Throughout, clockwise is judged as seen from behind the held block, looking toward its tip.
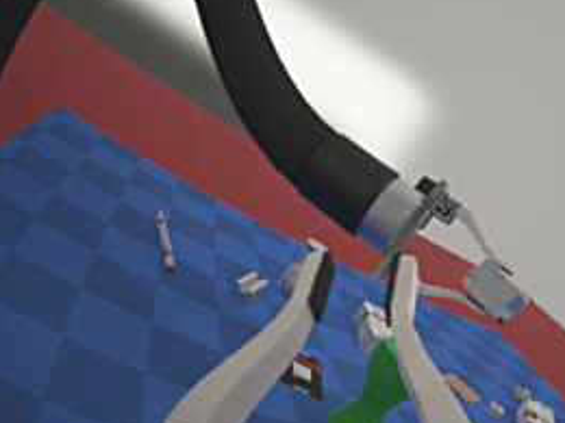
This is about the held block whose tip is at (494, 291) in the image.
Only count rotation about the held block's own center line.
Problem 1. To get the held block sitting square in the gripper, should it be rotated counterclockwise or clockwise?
clockwise

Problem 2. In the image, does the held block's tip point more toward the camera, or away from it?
toward
